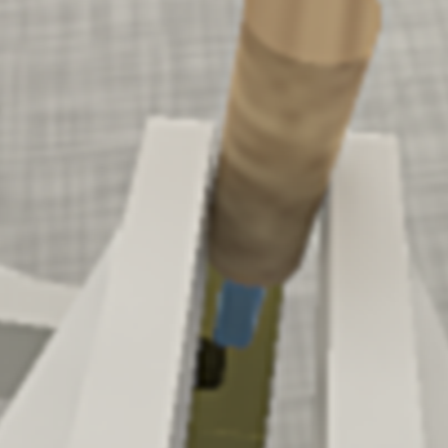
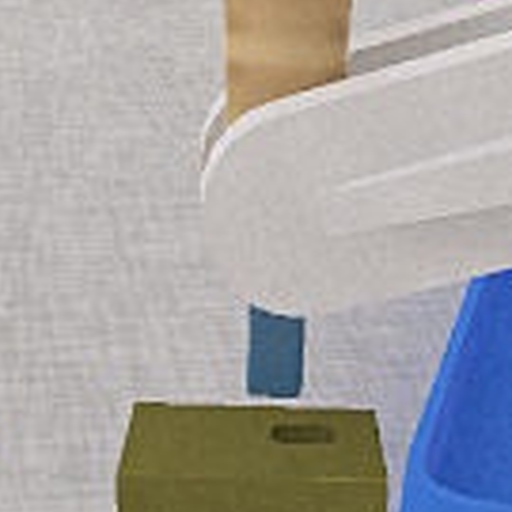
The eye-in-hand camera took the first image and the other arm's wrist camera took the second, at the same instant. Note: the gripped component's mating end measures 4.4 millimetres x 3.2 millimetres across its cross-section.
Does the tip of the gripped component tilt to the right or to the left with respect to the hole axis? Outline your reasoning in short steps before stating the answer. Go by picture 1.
Tip at (234, 325)
30 mm back along its center line: (293, 89)
If it were straight, that would be at (269, 84)
The difference has a component of 24.6 px to the right
At about 14.37 px/mm, that's 24.6 / 14.37 = 1.7 mm
Its rear end leans asin(1.7 / 30) = 3° that way, so its tip points to the left
Answer: left
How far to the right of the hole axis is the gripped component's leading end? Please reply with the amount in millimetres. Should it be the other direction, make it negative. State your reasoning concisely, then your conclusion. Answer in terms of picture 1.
Tip at (234, 325), hole at (202, 363)
Gap along the axis ≈ 2.7 mm
Pushed straight in, it lands at (231, 342)
Its miss has a component of 25.4 px to the right
Scale that way ≈ 11.89 px/mm
Offset = 25.4 / 11.89 = 2.1 mm
Answer: +2.1
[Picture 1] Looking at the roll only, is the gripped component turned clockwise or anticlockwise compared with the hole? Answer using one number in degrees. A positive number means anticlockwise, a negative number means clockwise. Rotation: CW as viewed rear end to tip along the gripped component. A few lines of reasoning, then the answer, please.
Across its tip, its midline runs from (215, 321) to (252, 328)
Matched to the hole, that would run from (215, 321) to (253, 328)
So it's rolled about 1° clockwise
Answer: -1
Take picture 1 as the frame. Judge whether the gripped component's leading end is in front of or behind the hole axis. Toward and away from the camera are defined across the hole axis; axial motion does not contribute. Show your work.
Picture 1: tip at (234, 325), hole at (202, 363)
Picture 2: tip at (274, 391), hole at (302, 434)
Let g be the gap along the axis, d the offset away from picture 1's camera, and s the offset to the right in picture 1
s ≈ 2.1 mm
In picture 1 it looks 3.4 mm out along the axis: 0.53 g + 0.85 d - 0.01 s = 3.4
In picture 2 it looks 3.3 mm out along the axis: 0.92 g - 0.02 d + 0.38 s = 3.3
Solving: g = 2.8 mm, d = 2.3 mm
Answer: behind
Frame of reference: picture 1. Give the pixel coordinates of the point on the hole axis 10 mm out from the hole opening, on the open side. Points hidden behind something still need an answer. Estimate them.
(211, 294)
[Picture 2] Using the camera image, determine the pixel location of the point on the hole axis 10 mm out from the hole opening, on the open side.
(308, 311)
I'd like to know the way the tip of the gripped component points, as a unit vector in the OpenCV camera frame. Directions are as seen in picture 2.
[-0.05, 0.92, 0.40]
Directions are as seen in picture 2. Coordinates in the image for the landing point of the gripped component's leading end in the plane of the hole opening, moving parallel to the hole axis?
(273, 423)
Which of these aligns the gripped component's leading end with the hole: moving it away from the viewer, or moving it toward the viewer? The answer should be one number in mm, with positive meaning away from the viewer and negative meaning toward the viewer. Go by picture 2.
-2.0
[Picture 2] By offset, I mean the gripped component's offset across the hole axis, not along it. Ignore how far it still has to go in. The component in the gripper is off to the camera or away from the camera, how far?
Away from the camera, 2.0 mm.
